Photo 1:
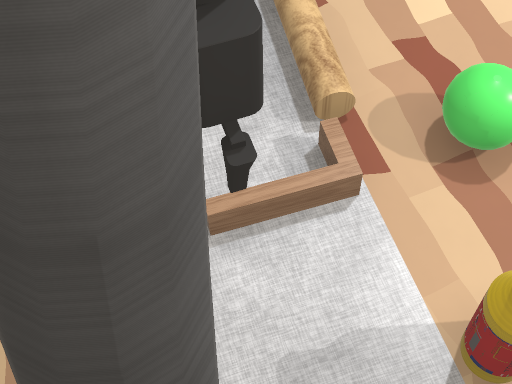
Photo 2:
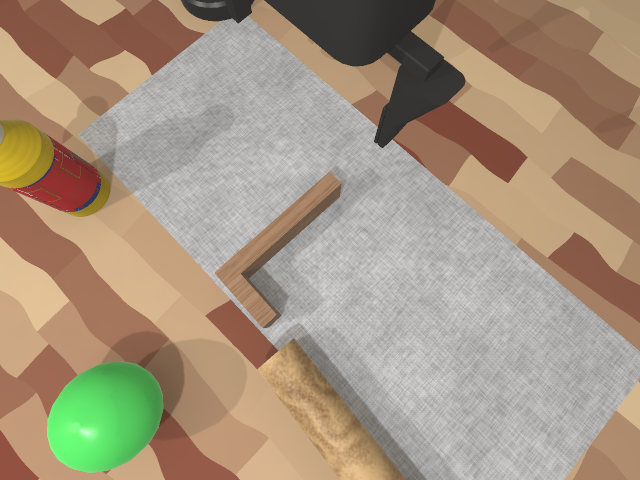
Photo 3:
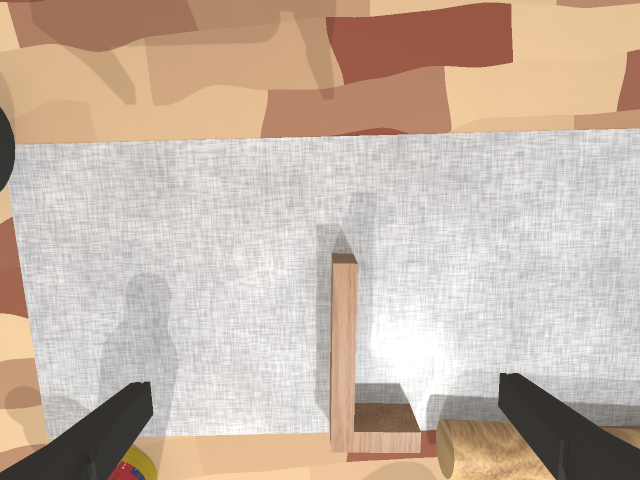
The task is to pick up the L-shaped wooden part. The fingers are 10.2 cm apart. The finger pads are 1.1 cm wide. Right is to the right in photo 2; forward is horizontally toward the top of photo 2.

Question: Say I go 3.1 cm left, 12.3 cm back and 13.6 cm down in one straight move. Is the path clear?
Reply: No
